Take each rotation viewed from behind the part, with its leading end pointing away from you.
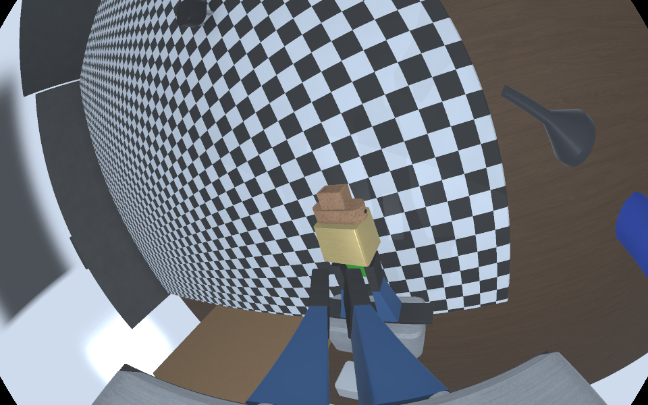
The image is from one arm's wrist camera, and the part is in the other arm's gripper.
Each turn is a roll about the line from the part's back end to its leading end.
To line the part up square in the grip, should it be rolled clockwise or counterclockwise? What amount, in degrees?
8 degrees clockwise
